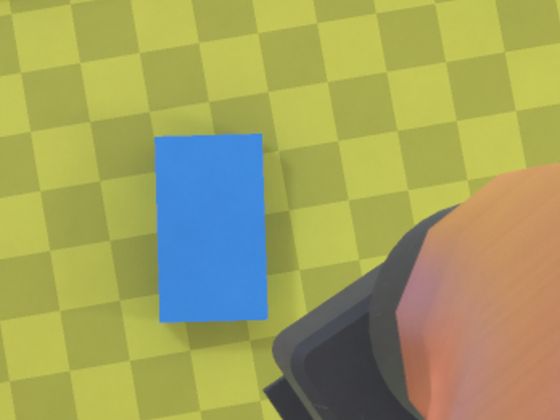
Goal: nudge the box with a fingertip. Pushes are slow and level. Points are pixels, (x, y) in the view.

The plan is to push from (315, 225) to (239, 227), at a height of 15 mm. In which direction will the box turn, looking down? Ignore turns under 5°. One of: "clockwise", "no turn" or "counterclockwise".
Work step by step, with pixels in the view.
In the view, it goes mostly left.
The center of mass is at (210, 228).
The push's line passes through the center of mass.
Pushing left, through the center of mass, slides it with almost no turn.
Answer: no turn
